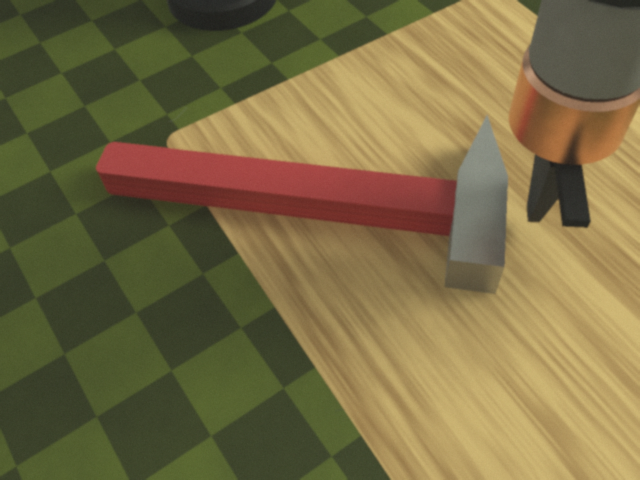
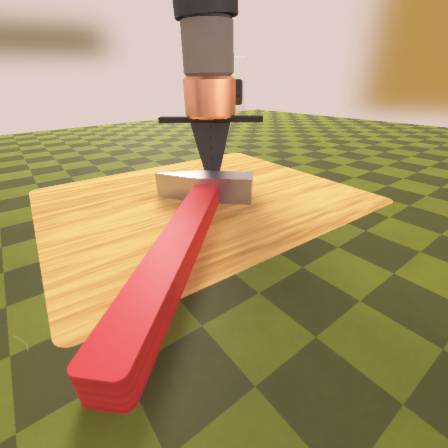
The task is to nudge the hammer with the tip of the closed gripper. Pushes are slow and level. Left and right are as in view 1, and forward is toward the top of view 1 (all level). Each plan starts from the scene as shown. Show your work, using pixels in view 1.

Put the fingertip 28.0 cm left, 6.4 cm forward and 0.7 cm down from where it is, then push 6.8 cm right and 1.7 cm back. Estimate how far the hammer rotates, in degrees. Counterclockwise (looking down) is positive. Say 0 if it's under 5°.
Center of mass: [452, 209]
Path: [85, 155] to [185, 172]
Looking along the push, its line passes 0.2 cm left of the center of mass.
That leaves almost no lever to turn it.
Answer: 0

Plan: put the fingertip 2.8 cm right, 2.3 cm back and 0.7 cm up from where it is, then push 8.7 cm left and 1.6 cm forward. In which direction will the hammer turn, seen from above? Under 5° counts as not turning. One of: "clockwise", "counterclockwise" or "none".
Center of mass: [452, 209]
Path: [593, 239] to [433, 219]
Looking along the push, its line passes 1.2 cm left of the center of mass.
Pushing on the left turns it clockwise.
Answer: clockwise

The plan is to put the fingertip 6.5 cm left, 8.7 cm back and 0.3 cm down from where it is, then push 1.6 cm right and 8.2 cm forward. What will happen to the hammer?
Center of mass: [452, 209]
Path: [435, 358] to [448, 228]
Looking along the push, its line passes 0.1 cm left of the center of mass.
That leaves almost no lever to turn it.
Answer: It slides along with almost no turn.

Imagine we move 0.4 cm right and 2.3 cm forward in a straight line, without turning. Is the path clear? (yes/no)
Path of the gripper's tip: [532, 215] to [532, 184]
Height above the table: 1.1 cm to 1.1 cm
Nothing is in the way.
Answer: yes
